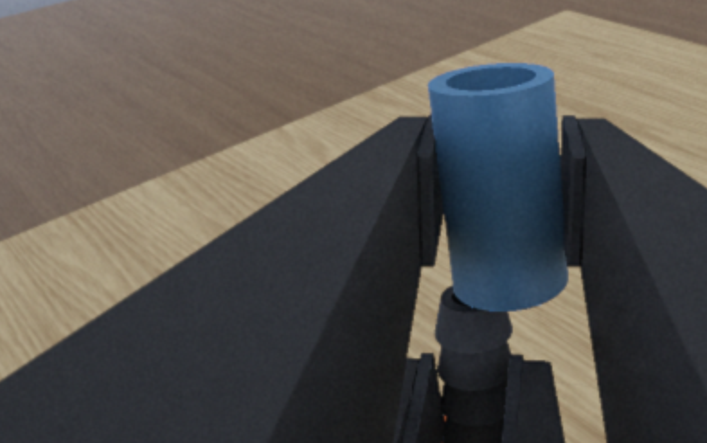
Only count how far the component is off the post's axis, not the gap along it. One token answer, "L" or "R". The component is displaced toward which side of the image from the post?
R

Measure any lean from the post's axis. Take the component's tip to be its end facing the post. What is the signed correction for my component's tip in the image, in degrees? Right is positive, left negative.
-3°

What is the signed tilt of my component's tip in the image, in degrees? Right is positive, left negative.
3°

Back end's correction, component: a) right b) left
a
